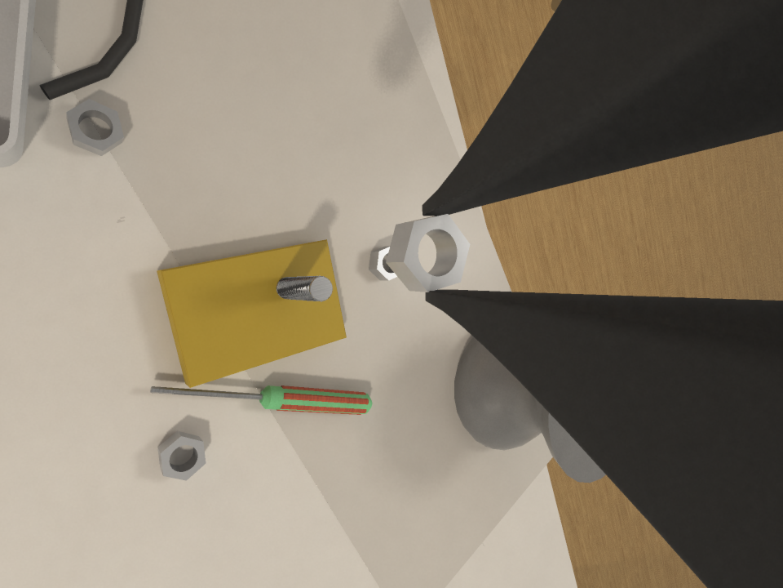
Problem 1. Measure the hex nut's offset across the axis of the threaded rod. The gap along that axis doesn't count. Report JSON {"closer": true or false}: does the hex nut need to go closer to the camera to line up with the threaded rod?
{"closer": false}
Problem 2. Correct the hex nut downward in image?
Yes
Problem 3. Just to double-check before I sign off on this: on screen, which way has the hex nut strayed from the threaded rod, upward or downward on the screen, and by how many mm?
Upward, 11.2 mm
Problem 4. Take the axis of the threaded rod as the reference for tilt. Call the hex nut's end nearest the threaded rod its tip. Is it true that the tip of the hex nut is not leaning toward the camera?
Yes
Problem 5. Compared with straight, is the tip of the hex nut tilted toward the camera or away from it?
The tip is tilted 5.5° away from the camera.
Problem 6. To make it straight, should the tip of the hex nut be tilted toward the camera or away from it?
The tip should be tilted 5.5° toward the camera.
